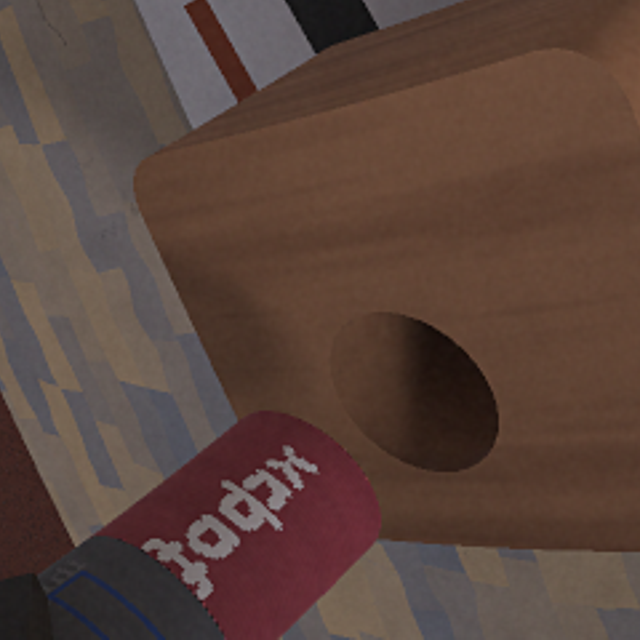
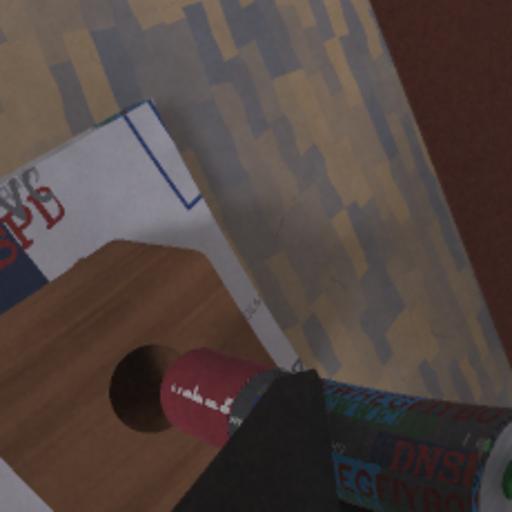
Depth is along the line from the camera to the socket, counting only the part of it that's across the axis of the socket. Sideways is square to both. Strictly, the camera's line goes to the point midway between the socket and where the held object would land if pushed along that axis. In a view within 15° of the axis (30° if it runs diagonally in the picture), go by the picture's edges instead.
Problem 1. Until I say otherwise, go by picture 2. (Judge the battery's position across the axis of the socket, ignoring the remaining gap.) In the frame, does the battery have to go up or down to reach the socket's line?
It has to go down in the frame.
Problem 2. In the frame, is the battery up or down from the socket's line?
It's up from the line in the frame.
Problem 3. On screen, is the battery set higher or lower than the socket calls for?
higher
